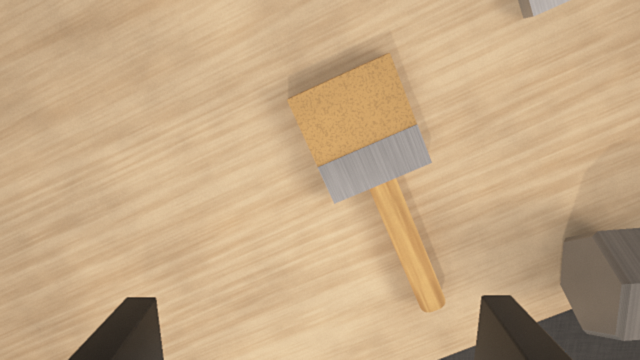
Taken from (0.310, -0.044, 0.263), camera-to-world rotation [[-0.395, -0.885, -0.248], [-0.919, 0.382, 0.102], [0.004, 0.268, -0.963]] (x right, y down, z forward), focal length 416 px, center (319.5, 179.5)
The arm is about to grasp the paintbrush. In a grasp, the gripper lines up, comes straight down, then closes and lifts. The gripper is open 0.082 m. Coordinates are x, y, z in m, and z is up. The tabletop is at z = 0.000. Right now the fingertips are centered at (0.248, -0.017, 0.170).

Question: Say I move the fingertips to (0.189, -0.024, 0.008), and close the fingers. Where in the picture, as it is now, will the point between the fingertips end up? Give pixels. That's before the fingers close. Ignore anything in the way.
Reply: (363, 249)

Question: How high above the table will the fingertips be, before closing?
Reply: 0.008 m

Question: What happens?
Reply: A finger hits the paintbrush on the way in.

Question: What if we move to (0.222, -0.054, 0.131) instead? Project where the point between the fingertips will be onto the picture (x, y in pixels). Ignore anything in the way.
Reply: (442, 291)

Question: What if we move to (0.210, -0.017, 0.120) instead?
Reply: (356, 333)

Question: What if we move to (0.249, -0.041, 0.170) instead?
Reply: (405, 298)

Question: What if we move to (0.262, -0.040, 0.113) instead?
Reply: (358, 190)

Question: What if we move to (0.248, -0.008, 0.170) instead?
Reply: (286, 348)

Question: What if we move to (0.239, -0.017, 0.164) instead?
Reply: (331, 350)

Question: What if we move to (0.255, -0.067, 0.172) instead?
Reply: (501, 248)
